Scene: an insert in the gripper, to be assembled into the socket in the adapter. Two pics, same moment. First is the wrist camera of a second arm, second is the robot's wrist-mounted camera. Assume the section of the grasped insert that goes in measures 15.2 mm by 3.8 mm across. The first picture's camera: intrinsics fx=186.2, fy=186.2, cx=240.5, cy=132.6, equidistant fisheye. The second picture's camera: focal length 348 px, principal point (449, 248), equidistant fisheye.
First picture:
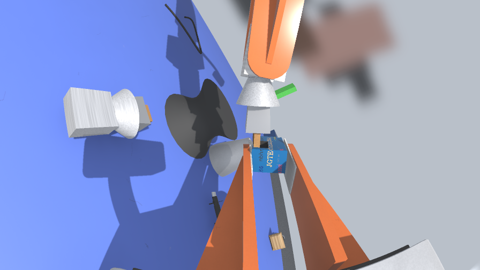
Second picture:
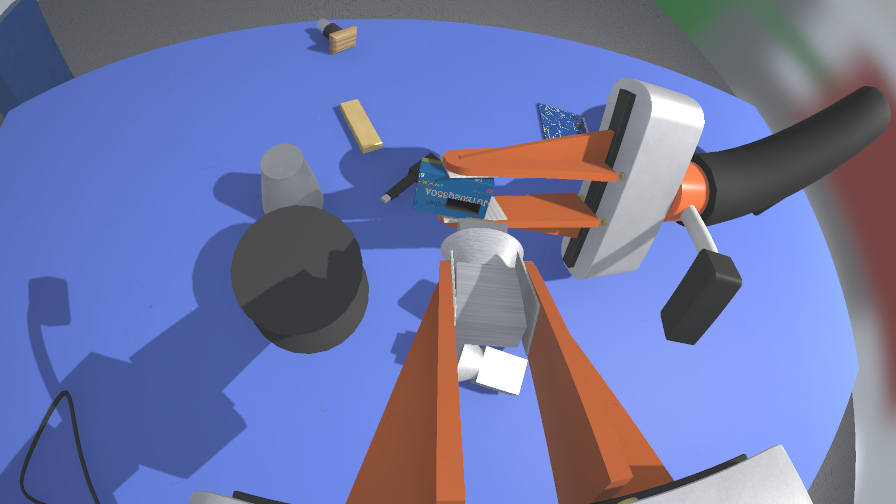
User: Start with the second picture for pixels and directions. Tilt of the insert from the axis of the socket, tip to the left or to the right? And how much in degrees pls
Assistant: 0 degrees

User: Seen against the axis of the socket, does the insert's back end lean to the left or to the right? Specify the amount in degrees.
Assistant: 0 degrees

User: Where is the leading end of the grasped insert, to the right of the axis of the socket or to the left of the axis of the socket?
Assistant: right

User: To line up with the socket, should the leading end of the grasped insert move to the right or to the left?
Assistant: left

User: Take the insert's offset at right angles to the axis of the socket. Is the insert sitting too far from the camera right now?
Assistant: Yes

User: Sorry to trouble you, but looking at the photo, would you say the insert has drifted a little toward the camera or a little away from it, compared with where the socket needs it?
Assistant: away

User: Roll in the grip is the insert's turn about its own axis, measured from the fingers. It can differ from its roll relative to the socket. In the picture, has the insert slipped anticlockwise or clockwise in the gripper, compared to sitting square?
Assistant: clockwise

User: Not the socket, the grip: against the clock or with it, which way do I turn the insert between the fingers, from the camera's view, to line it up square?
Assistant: against

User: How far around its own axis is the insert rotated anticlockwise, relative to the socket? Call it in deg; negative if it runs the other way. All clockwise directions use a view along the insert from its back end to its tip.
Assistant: 6

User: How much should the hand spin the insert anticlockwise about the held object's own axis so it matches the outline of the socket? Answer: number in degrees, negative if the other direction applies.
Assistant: -6
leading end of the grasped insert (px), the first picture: (255, 144)
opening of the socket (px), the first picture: (263, 144)
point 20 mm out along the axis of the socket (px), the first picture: (265, 116)
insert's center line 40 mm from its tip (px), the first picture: (258, 81)
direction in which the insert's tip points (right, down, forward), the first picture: [-0.03, 0.98, 0.22]
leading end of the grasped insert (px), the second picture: (479, 221)
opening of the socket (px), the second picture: (462, 206)
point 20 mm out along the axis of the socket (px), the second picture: (462, 228)
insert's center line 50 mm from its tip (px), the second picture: (485, 289)
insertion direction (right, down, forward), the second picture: [0.02, -0.61, 0.79]
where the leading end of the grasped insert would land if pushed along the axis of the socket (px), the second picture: (479, 218)
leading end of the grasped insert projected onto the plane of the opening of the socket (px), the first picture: (255, 148)
